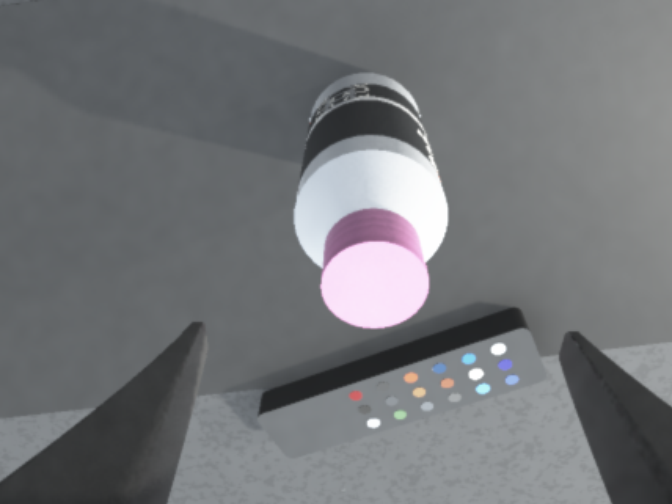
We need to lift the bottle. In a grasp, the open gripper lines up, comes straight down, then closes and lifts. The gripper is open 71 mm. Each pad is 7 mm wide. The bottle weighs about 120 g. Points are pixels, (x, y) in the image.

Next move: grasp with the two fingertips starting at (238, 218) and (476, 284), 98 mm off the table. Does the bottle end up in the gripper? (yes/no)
yes
